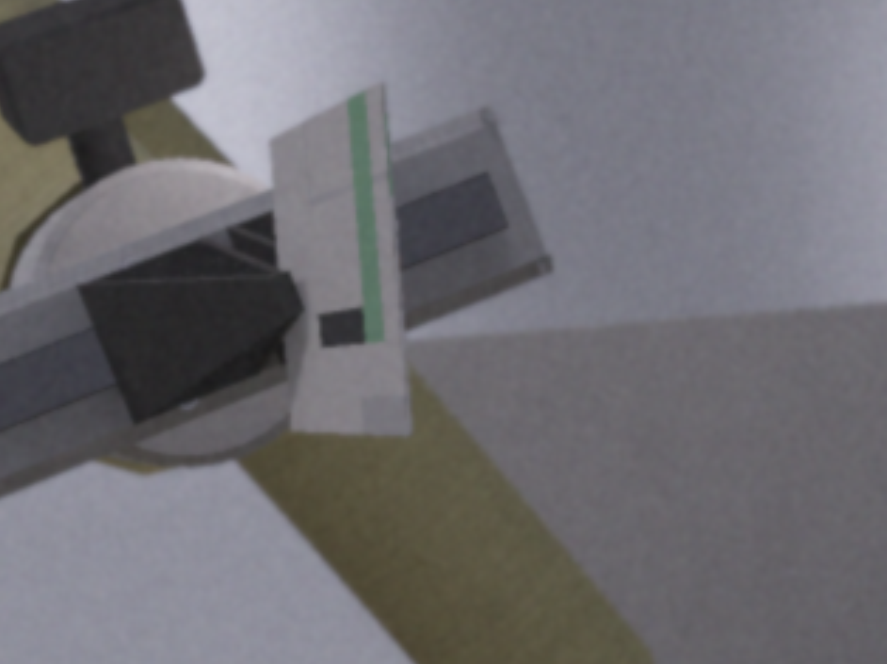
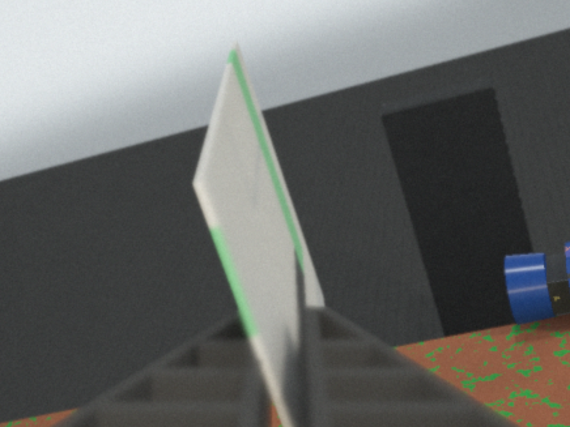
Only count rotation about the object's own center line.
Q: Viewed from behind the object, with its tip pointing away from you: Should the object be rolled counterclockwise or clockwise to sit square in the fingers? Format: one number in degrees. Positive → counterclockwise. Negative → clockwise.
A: -18

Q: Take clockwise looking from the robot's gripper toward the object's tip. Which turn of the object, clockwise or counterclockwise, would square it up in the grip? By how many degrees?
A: clockwise, 18°
